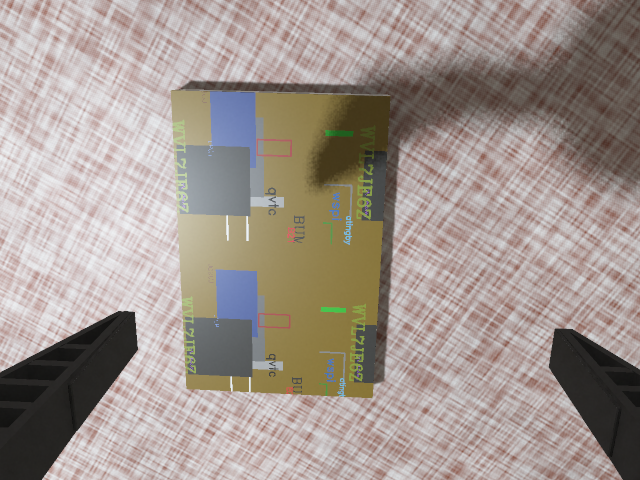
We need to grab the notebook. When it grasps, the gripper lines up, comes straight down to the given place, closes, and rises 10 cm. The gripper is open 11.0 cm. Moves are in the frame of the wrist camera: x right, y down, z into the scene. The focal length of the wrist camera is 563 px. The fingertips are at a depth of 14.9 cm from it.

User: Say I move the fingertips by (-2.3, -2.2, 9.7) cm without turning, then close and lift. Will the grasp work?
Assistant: Yes.
